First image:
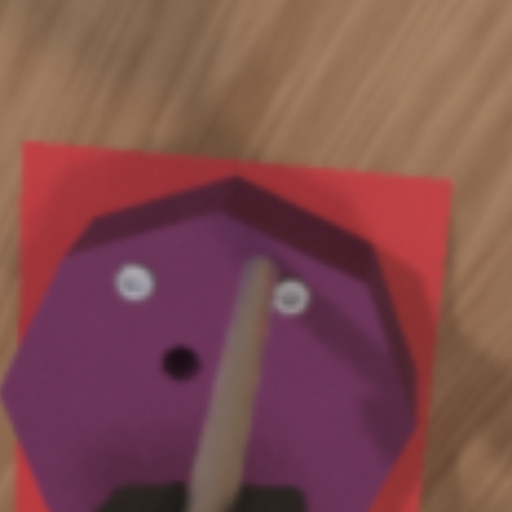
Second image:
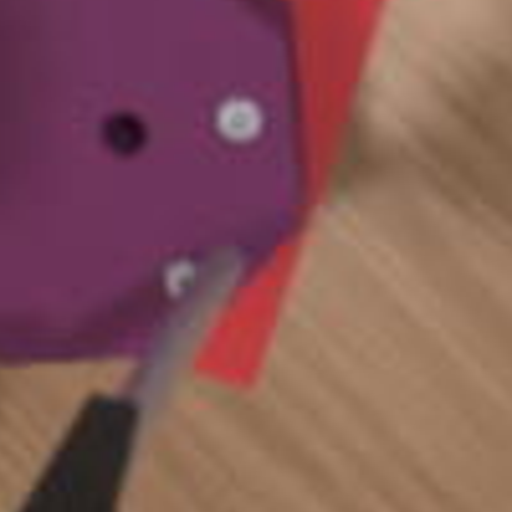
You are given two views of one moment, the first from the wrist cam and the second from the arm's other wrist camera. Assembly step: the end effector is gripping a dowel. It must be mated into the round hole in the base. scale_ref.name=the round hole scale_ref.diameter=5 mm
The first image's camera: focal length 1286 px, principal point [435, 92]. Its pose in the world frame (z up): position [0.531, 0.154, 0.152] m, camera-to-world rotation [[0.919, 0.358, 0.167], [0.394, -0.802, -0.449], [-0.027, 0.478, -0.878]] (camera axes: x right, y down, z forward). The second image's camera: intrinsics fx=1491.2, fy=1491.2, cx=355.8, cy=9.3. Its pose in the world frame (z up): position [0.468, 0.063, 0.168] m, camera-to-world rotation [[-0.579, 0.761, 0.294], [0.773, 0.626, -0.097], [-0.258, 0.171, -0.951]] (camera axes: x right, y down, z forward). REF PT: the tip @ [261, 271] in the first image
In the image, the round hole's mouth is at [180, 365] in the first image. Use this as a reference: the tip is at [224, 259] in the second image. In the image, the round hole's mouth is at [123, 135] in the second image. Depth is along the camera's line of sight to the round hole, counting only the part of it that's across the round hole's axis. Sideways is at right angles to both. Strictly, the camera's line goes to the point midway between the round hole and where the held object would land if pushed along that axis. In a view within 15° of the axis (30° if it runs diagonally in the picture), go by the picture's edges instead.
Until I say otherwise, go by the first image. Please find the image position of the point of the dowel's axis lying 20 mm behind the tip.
[242, 358]
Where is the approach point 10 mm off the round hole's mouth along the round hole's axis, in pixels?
[165, 401]
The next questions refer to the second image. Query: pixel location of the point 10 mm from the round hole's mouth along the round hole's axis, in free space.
[106, 168]
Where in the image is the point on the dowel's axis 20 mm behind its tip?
[176, 342]
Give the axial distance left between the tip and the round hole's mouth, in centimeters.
0.1
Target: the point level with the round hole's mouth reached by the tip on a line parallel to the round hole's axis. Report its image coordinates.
[225, 254]
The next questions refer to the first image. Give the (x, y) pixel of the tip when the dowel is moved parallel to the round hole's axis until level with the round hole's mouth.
[262, 267]
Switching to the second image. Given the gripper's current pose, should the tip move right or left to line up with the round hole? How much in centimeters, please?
1.5 cm left
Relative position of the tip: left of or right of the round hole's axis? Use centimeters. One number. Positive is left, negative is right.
-1.5
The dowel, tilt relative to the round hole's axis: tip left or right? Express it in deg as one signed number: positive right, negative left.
7
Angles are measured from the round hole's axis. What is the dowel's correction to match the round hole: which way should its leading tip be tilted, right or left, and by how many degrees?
Left, 7 degrees
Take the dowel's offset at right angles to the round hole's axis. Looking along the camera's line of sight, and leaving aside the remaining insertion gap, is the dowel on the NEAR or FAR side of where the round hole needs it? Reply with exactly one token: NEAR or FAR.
FAR
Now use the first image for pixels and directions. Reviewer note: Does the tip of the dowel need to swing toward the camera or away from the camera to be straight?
The tip needs to swing 6° away from the camera.
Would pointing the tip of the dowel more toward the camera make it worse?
Yes
